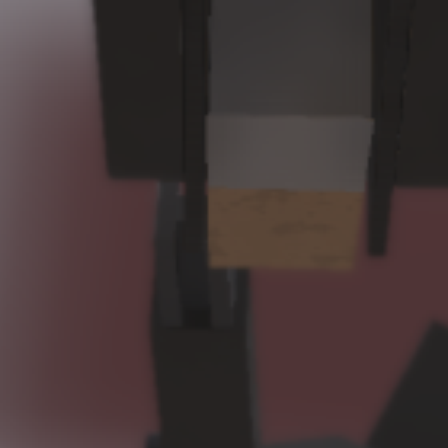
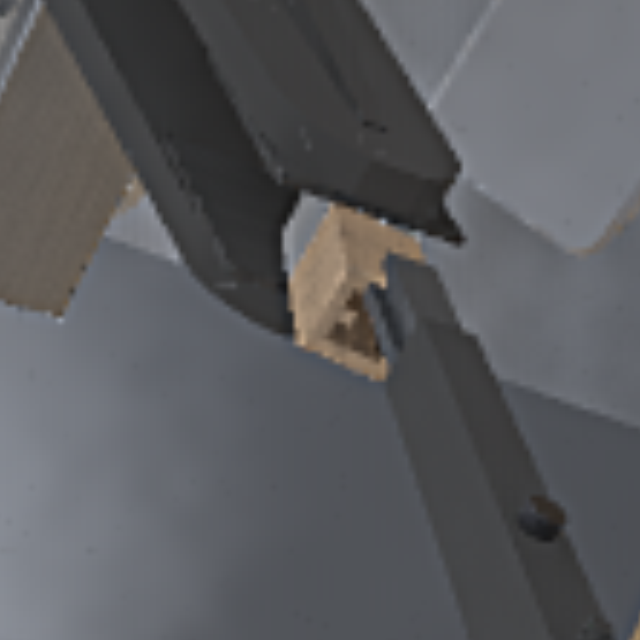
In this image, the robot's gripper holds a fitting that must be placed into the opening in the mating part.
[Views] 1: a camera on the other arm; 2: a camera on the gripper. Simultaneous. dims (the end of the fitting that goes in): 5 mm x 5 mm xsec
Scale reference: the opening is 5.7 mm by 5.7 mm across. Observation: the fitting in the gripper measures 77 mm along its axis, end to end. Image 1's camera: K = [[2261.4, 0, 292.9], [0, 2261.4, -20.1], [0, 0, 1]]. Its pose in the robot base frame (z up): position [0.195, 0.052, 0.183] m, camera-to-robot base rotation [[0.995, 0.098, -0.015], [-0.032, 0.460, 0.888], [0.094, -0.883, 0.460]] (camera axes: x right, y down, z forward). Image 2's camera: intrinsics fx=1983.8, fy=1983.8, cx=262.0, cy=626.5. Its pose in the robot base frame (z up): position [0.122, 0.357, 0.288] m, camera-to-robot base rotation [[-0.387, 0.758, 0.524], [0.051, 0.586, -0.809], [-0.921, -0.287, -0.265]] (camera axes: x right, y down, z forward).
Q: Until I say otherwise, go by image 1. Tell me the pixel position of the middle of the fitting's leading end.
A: [192, 208]
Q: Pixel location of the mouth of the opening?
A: [282, 203]
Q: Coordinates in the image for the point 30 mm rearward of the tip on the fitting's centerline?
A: [208, 400]
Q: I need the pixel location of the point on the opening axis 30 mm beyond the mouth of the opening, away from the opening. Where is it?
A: [273, 350]
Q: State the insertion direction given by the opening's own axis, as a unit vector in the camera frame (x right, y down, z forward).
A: [0.03, -0.47, -0.88]
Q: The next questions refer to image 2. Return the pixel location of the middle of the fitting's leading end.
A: [398, 280]
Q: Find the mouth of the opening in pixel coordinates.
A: [366, 326]
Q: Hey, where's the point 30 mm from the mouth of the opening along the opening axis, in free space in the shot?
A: [404, 502]
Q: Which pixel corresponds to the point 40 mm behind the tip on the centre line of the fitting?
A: [509, 562]
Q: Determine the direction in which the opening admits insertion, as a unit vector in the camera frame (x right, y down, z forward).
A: [-0.06, -0.59, 0.80]
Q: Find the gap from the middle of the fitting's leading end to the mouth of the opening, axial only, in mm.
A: 1.8 mm
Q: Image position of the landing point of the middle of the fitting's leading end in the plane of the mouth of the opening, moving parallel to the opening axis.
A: [396, 271]
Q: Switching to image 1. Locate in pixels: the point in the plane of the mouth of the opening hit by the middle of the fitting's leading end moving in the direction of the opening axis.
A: [191, 197]
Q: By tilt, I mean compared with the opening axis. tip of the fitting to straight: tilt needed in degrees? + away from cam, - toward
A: -8°
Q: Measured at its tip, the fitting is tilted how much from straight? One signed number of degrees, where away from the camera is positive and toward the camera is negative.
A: +8°
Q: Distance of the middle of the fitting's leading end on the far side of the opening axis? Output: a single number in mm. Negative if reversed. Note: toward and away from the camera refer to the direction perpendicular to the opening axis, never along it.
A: 0.4
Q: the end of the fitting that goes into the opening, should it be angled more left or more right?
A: right
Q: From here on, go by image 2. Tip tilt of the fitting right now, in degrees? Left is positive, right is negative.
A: +4°
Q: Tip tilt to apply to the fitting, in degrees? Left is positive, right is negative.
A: -4°
